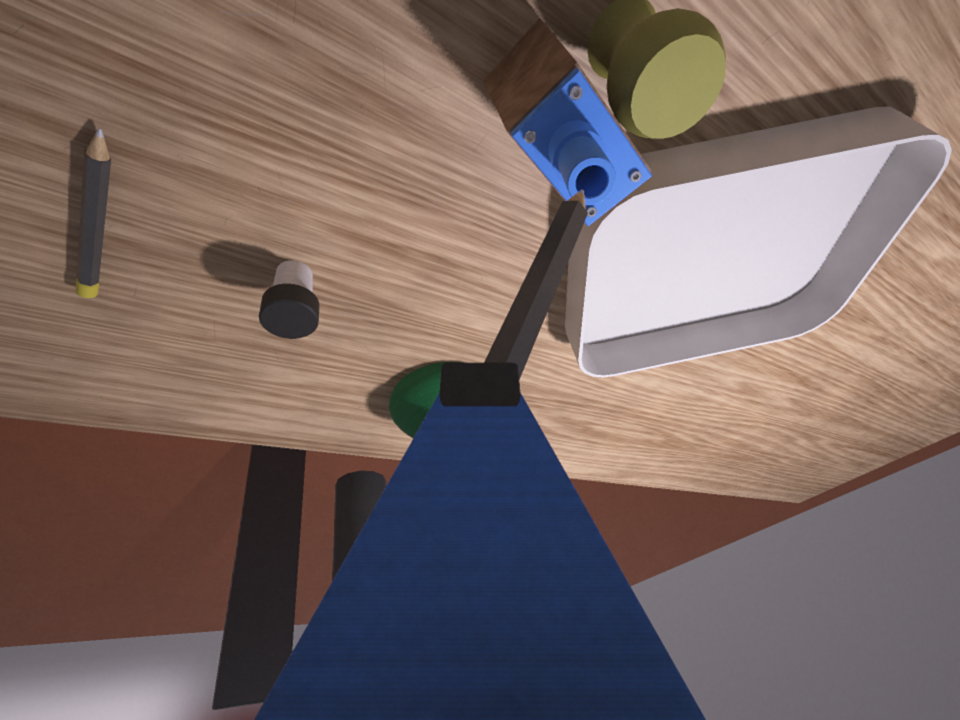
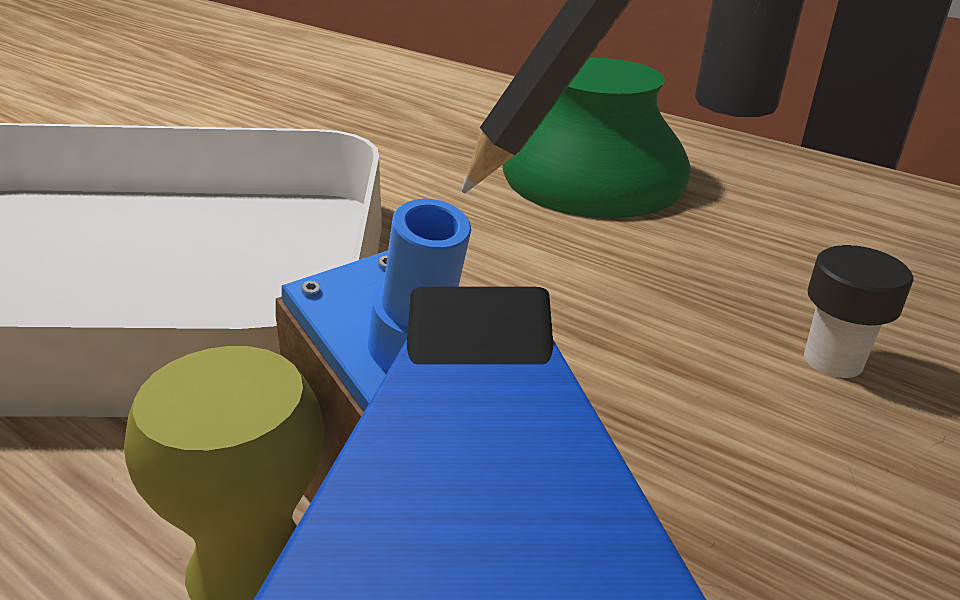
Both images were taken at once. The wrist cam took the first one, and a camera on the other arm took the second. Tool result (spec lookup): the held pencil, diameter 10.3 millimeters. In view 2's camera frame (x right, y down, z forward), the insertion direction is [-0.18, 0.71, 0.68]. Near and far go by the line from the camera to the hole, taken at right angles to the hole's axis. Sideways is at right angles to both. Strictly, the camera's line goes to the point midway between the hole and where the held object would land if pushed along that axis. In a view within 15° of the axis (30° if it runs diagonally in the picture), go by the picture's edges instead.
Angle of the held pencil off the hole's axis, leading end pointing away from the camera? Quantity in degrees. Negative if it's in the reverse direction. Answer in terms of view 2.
-10

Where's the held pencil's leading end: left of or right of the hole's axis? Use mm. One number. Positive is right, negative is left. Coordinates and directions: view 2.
5.2

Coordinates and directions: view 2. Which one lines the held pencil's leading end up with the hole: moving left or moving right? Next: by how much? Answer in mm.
5.2 mm left

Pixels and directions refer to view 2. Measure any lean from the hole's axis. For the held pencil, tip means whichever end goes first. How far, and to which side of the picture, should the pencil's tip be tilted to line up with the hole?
22° to the right

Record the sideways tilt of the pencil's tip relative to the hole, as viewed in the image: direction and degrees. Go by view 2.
Left, 22°

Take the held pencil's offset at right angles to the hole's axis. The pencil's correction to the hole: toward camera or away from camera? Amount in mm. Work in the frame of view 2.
Away from camera, 0.7 mm.

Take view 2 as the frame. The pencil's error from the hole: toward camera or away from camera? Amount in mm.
Toward camera, 0.7 mm.
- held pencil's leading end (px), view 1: x=582, y=191
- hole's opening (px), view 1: x=591, y=181
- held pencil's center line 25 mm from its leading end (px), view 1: x=563, y=232
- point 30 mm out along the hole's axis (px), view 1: x=610, y=217
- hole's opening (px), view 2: x=432, y=222
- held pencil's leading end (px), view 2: x=463, y=191
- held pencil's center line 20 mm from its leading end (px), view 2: x=517, y=115
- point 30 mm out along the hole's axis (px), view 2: x=454, y=100
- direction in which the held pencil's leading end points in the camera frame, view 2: [-0.54, 0.68, 0.49]
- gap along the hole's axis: 10.0 mm
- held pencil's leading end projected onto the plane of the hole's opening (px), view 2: x=455, y=228
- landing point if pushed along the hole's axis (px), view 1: x=577, y=180
